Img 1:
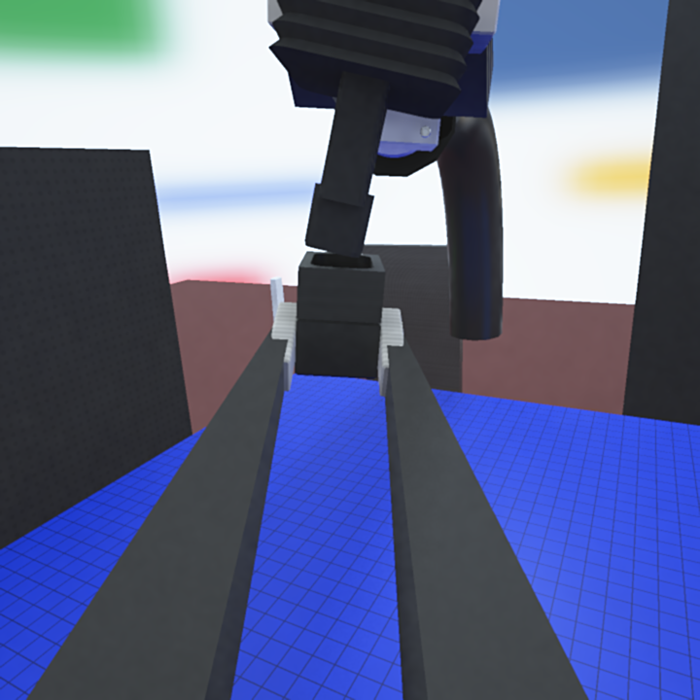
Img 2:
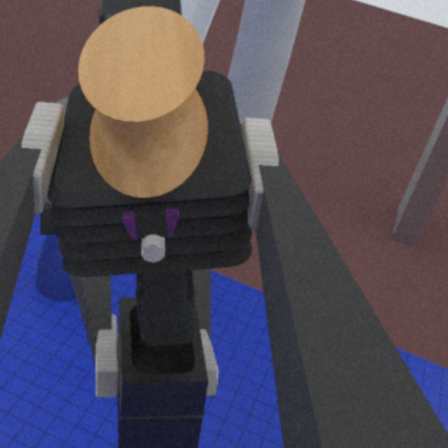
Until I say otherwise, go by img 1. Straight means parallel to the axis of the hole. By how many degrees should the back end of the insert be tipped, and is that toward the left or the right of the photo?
9°, toward the left.
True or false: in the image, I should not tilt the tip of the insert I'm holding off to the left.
True
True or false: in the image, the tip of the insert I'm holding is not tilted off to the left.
False
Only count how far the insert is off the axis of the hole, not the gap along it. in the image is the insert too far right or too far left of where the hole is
too far left
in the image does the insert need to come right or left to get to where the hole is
right
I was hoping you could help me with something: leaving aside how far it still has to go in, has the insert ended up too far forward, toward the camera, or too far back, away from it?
forward
